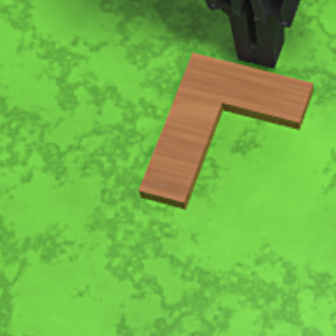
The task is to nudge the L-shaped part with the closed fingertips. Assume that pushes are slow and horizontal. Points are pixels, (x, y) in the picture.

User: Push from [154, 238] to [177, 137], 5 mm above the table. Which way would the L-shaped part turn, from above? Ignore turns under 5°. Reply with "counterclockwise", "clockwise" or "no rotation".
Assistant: clockwise
